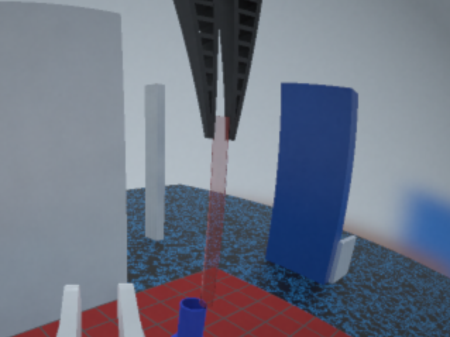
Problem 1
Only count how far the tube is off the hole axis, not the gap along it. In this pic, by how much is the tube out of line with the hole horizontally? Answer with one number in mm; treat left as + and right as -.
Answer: -9 mm
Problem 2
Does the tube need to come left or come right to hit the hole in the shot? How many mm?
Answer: Left, 9 mm
